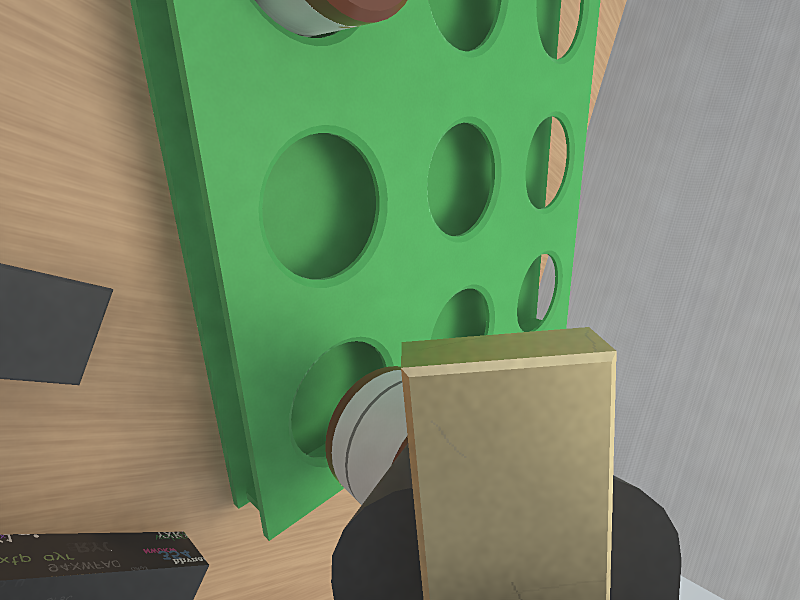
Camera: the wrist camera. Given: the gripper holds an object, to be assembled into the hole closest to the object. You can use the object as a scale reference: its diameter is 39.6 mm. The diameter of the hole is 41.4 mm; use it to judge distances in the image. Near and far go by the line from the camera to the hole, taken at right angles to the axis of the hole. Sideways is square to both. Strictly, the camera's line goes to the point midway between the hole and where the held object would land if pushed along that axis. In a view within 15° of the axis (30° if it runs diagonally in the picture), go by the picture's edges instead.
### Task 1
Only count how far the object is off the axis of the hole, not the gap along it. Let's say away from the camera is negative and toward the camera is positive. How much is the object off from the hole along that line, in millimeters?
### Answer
+1.2 mm
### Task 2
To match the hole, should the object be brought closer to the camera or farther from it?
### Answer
Farther
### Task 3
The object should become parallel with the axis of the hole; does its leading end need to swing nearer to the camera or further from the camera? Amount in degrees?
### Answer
12° nearer
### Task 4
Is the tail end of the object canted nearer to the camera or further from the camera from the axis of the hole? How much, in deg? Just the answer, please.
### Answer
12° nearer
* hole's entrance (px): (347, 402)
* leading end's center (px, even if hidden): (381, 427)
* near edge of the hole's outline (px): (307, 379)
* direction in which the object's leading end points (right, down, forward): [-0.57, -0.16, 0.80]
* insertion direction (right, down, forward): [-0.72, -0.23, 0.66]
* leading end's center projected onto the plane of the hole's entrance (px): (343, 404)
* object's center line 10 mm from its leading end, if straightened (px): (404, 441)
